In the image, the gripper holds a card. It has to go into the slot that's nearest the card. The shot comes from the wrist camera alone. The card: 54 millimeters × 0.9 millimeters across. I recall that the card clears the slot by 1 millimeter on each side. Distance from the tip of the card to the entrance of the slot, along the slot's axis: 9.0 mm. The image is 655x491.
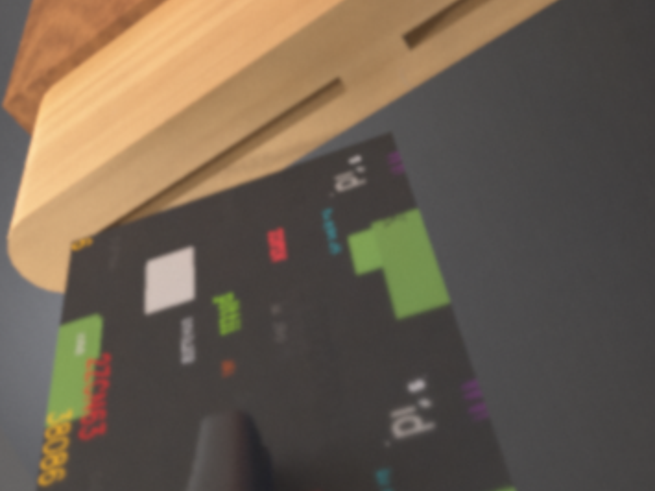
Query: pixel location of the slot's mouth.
[200, 175]
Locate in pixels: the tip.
[227, 190]
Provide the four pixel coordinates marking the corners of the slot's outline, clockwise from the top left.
[70, 248], [338, 76], [348, 90], [81, 259]
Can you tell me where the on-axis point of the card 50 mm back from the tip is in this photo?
[241, 379]
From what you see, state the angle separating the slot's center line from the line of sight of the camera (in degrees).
33°
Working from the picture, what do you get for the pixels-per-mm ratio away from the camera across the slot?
5.3
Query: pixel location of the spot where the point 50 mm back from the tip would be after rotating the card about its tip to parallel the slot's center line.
[220, 416]
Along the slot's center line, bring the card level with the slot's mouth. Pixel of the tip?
[228, 157]
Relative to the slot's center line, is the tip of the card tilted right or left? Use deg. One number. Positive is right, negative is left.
-3
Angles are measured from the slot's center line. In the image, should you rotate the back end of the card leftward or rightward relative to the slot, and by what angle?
Leftward, 3°
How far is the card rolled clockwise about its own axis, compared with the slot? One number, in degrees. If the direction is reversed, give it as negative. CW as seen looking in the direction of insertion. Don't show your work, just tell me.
+17
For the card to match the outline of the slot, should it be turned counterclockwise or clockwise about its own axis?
counterclockwise
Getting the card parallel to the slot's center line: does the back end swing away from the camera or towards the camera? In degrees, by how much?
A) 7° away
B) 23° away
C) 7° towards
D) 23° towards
A
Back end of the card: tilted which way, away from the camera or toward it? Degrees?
Toward the camera, 7°
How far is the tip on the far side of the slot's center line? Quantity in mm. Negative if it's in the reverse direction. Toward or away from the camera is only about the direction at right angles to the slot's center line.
-3.5
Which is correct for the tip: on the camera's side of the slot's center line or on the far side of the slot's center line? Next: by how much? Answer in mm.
camera's side, 3.5 mm
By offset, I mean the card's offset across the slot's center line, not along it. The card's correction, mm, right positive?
-4.6 mm
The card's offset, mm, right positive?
4.6 mm
